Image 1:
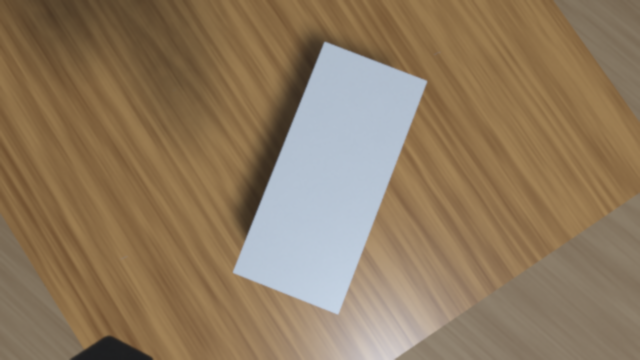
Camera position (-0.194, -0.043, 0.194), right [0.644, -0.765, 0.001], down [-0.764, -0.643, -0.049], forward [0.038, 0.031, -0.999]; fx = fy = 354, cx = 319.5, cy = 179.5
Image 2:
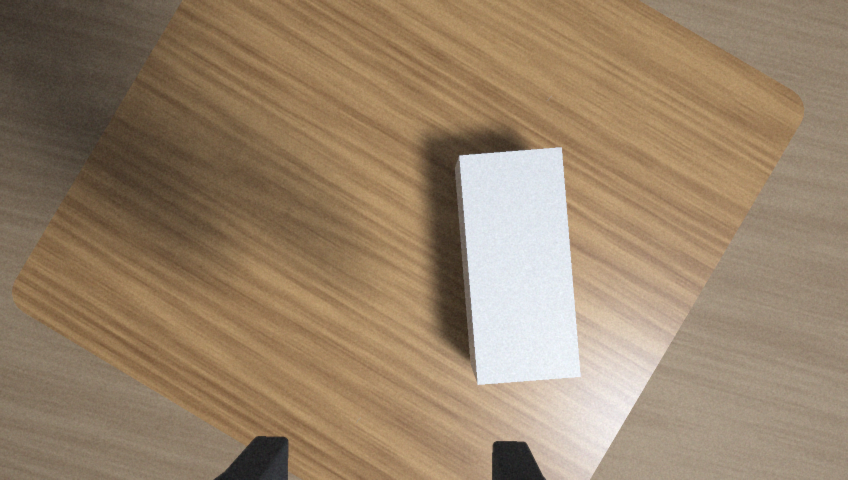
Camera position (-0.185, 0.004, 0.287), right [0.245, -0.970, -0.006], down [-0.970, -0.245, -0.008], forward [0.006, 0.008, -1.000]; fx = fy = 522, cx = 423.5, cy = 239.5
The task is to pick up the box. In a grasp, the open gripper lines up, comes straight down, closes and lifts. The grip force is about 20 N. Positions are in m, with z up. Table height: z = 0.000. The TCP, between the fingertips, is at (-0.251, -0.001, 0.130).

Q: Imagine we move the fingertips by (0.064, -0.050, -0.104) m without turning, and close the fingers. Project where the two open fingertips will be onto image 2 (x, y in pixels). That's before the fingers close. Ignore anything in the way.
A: (473, 274) and (595, 277)

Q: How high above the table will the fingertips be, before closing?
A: 0.026 m

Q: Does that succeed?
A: No
